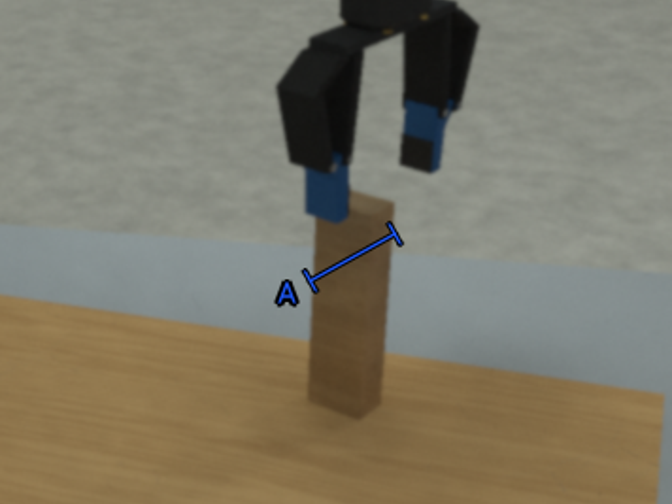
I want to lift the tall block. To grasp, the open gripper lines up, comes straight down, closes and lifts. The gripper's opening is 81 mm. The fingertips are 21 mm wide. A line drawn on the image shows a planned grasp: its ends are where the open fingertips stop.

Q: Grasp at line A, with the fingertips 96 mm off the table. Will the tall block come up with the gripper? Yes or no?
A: Yes
